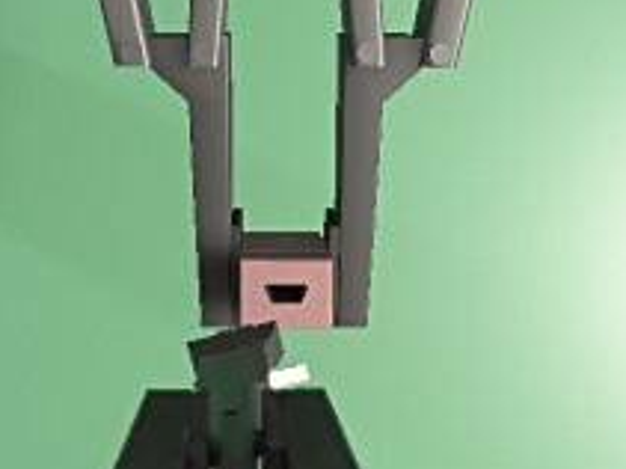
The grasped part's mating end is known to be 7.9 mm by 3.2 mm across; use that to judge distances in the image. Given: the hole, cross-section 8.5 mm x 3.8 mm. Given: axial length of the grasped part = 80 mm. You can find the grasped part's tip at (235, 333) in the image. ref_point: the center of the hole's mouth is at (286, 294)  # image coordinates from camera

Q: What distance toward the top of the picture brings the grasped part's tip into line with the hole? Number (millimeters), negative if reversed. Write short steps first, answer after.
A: Tip at (235, 333), hole at (286, 294)
Gap along the axis ≈ 3.8 mm
Pushed straight in, it lands at (235, 329)
Its miss has a component of 35.3 px toward the bottom of the picture
Scale that way ≈ 4.8 px/mm
Offset = 35.3 / 4.8 = 7.4 mm
Final answer: 7.4

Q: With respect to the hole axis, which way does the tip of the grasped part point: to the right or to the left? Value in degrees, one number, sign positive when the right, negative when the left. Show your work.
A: Tip at (235, 333)
50 mm back along its center line: (235, 406)
If it were straight, that would be at (226, 405)
The difference has a component of 8.8 px to the right
At about 6.5 px/mm, that's 8.8 / 6.5 = 1.4 mm
Its tail end leans asin(1.4 / 50) = 2° that way, so its tip points to the left
Final answer: -2

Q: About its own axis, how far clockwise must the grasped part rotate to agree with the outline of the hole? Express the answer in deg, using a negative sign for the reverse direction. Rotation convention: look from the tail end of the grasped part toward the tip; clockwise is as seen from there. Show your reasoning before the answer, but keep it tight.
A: Across its tip, its midline runs from (220, 337) to (250, 329)
Matched to the hole, that would run from (220, 333) to (250, 333)
So it's rolled about 14° anticlockwise
Final answer: 14

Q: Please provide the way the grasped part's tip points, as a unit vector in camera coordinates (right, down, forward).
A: [0.01, -0.15, 0.99]

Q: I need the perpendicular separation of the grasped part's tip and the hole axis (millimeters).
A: 12.6
